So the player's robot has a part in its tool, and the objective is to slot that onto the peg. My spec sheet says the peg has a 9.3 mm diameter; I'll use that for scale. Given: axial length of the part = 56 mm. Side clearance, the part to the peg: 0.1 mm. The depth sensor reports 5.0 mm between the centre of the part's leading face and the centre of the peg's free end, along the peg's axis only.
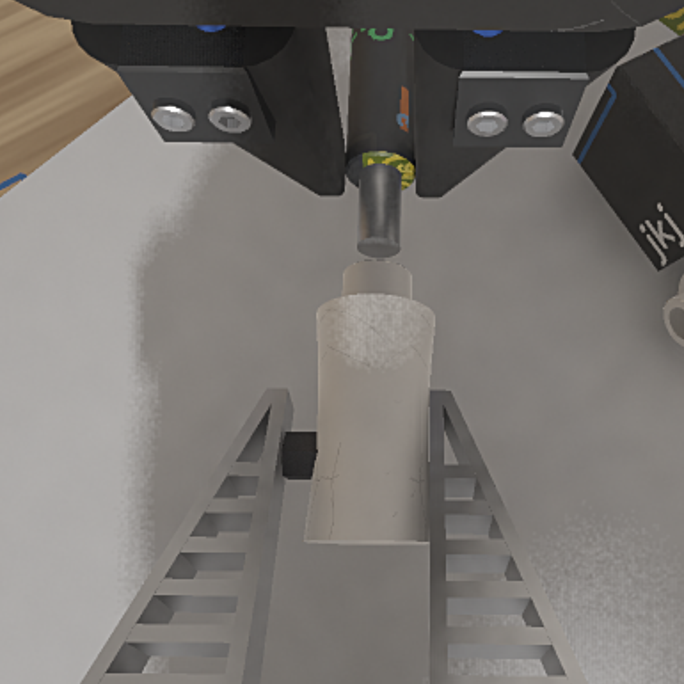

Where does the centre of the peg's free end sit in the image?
[378, 248]
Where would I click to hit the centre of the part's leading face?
[377, 275]
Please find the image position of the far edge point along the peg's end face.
[378, 258]
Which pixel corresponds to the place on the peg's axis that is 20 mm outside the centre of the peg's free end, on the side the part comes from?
[376, 336]
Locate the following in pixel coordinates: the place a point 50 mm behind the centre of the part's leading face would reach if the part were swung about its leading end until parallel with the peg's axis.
[370, 510]
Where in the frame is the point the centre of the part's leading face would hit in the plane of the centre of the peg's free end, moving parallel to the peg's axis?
[378, 254]
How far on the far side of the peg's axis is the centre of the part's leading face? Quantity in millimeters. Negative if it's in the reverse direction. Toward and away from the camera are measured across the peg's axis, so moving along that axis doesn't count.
2.8
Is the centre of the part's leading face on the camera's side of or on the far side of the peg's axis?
Far side
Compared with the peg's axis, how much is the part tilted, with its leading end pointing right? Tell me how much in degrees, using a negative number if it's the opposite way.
0
